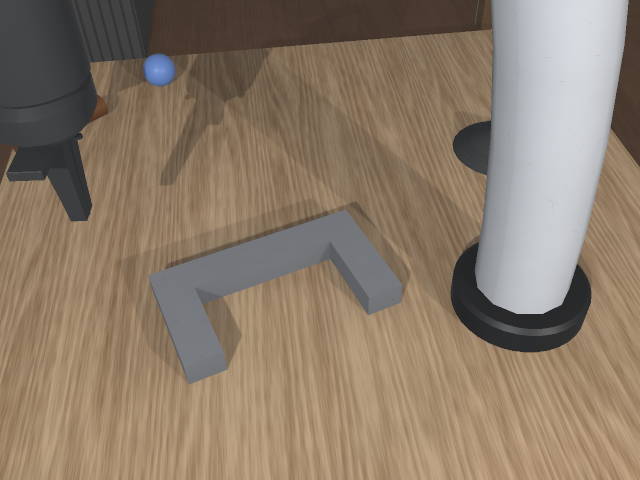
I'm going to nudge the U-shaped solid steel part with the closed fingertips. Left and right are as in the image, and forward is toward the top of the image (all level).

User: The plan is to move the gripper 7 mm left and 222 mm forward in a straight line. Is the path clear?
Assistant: Yes.
